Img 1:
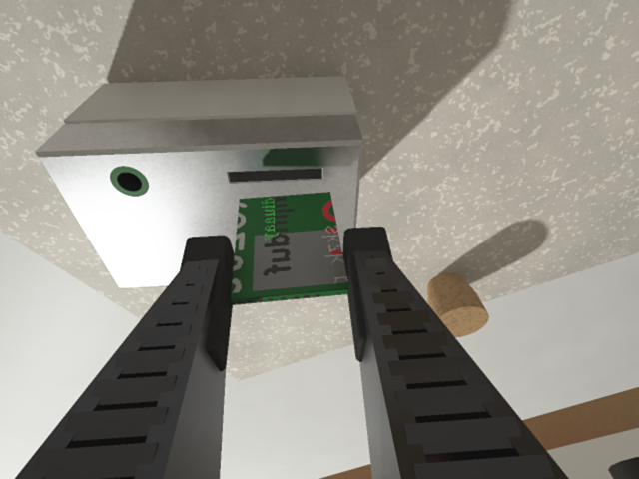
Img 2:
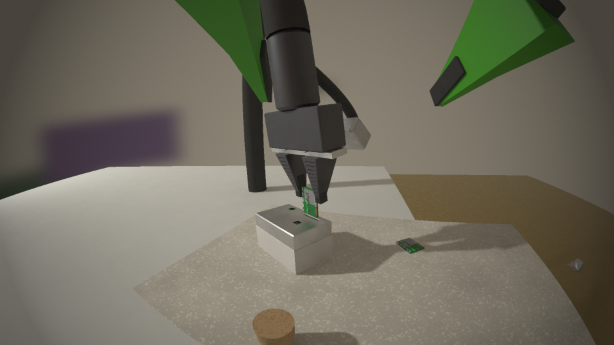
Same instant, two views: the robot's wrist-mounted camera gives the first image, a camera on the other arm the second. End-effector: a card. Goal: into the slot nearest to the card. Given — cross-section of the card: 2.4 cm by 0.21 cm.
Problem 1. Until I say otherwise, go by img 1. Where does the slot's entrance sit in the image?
(275, 175)
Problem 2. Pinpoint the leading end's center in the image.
(285, 197)
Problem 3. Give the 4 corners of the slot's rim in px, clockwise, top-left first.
(227, 172), (322, 168), (322, 178), (230, 182)
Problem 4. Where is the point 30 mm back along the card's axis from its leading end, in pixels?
(290, 289)
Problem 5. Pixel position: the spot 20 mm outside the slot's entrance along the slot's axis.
(273, 223)
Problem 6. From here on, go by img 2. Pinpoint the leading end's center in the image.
(310, 214)
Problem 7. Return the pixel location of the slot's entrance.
(311, 217)
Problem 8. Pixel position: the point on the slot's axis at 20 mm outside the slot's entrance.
(311, 201)
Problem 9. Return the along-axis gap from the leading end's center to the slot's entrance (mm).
5.3 mm
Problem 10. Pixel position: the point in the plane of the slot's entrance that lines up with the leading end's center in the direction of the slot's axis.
(310, 218)
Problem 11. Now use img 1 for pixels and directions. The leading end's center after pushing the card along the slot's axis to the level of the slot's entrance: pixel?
(285, 186)
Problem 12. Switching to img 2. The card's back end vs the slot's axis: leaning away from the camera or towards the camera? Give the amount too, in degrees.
Towards, 4 deg
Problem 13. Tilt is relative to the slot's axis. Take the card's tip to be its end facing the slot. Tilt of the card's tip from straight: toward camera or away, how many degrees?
Away, 4°
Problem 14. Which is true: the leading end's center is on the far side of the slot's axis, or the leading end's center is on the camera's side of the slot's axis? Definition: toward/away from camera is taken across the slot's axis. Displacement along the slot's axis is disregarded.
Camera's side
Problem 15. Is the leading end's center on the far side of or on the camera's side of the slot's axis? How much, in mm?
Camera's side, 4.1 mm
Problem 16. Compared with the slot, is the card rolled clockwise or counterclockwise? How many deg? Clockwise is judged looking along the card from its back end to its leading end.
Counterclockwise, 1 deg
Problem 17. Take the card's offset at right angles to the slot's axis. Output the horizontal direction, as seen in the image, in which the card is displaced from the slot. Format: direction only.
left
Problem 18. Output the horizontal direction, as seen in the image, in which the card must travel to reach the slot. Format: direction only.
right
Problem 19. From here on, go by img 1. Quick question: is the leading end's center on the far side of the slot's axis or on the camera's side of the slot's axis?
Far side
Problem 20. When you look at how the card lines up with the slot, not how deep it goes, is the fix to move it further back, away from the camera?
No
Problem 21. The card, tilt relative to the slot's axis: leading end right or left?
Left
